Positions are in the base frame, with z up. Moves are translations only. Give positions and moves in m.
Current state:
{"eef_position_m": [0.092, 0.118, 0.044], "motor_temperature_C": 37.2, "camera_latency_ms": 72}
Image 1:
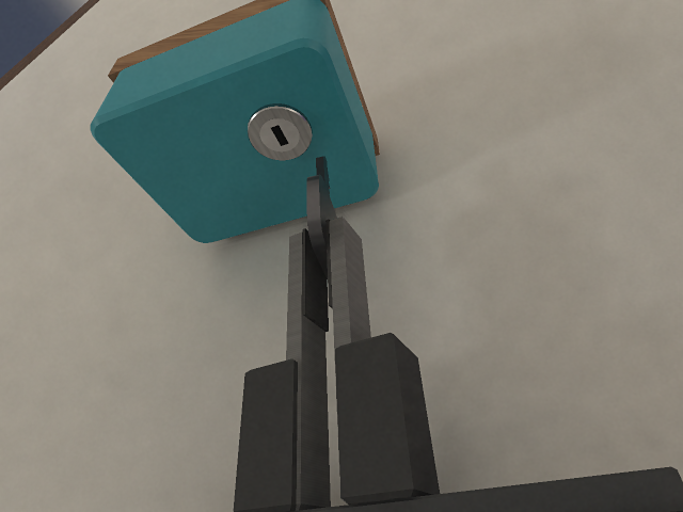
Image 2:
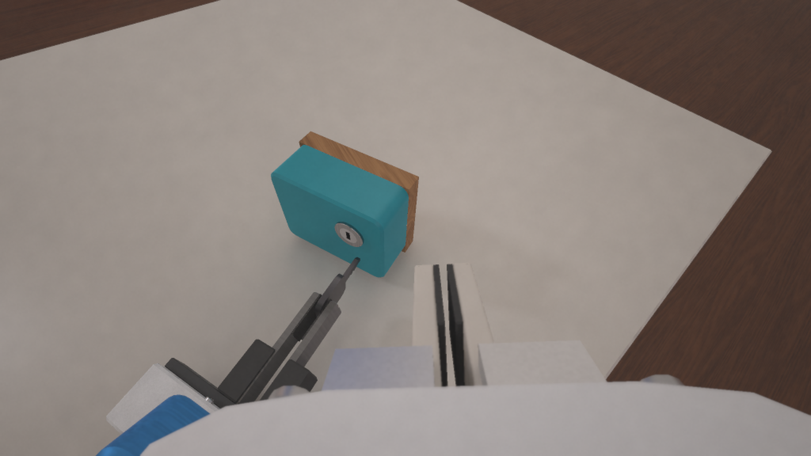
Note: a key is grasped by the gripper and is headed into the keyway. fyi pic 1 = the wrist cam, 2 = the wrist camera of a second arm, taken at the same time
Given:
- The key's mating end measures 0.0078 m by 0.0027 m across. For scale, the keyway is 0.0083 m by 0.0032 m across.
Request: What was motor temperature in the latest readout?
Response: 37.2 C
